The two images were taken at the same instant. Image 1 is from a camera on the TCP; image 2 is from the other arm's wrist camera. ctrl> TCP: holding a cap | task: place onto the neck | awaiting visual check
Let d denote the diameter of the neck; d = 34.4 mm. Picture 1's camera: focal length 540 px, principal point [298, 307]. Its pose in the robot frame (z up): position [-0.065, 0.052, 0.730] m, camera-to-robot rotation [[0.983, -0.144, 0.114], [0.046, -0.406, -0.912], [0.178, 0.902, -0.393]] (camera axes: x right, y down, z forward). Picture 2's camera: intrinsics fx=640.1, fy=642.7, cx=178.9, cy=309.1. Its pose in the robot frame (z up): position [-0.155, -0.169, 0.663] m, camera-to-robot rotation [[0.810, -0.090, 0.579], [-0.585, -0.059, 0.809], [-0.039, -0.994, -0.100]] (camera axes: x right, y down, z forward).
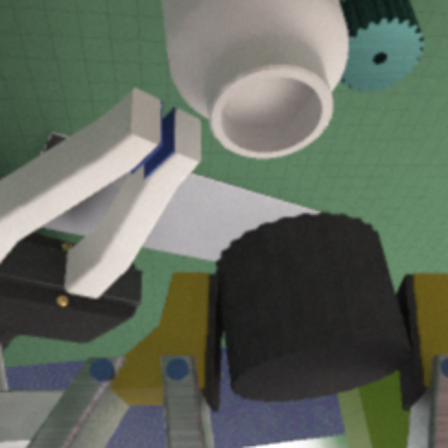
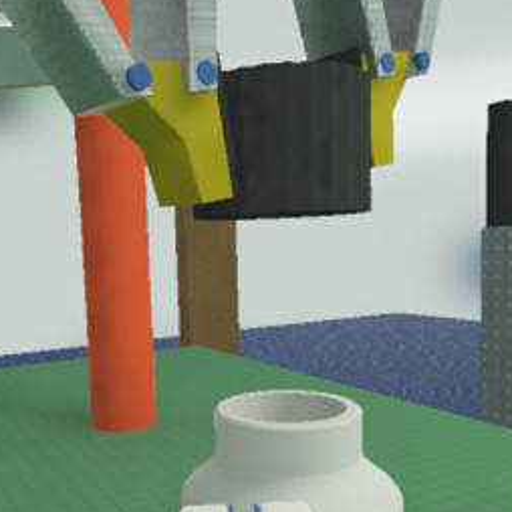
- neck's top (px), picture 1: [272, 117]
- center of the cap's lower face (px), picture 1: [298, 260]
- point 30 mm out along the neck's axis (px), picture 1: [291, 209]
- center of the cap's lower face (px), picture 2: [280, 216]
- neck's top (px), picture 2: [286, 406]
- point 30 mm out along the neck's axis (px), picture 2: [283, 280]
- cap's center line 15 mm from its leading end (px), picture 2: [278, 149]
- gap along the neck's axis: 44.7 mm
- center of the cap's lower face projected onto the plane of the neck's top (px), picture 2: [284, 406]
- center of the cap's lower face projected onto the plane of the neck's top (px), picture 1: [269, 118]
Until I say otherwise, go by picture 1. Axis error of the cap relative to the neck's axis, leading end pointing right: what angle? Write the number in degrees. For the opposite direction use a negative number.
0
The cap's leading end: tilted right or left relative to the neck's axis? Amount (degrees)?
0°
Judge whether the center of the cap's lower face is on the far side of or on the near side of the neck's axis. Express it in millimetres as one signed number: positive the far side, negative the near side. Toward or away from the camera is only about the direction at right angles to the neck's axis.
-0.1
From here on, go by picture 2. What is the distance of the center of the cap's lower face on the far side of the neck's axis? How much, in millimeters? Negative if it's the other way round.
-0.5
